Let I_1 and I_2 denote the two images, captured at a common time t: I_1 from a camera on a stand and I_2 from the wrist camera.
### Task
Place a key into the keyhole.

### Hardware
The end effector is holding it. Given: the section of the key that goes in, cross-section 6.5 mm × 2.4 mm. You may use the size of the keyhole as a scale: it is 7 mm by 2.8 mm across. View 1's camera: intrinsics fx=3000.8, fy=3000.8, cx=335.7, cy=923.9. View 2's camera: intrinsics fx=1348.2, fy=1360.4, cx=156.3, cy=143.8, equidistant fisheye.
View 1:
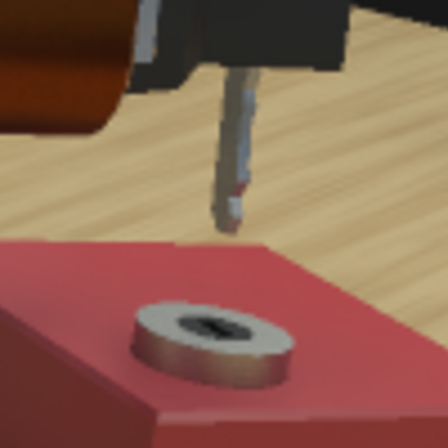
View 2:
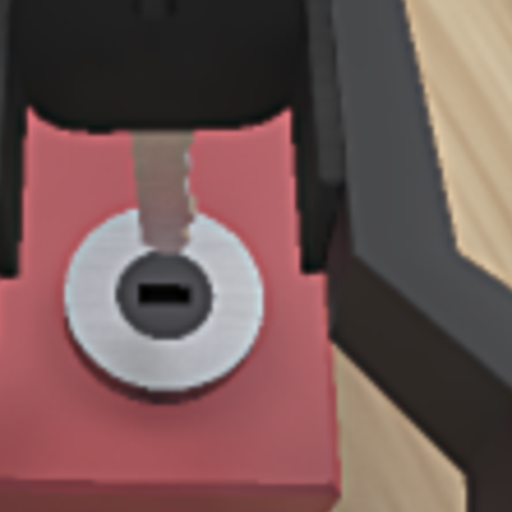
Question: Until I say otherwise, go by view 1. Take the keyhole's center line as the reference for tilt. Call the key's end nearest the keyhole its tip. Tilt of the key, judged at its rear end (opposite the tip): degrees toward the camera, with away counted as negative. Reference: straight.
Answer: -6°
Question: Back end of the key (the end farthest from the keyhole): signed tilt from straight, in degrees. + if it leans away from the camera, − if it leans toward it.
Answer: 6°
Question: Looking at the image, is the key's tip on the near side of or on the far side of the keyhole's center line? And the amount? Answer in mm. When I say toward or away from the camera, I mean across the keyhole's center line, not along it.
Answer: 0.2 mm to the far side
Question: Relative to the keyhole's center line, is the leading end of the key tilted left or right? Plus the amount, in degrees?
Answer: 4 degrees right
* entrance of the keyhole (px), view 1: x=215, y=328
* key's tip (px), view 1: x=226, y=233
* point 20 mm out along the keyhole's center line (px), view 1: x=237, y=203
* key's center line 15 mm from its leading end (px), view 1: x=237, y=134
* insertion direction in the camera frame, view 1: [-0.19, 0.88, 0.44]
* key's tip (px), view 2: x=170, y=245
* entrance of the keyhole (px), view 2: x=164, y=295
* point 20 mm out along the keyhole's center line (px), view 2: x=180, y=222
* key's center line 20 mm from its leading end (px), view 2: x=164, y=157
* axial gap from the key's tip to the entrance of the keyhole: 15.2 mm
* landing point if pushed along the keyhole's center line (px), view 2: x=159, y=298
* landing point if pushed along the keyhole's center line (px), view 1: x=210, y=327
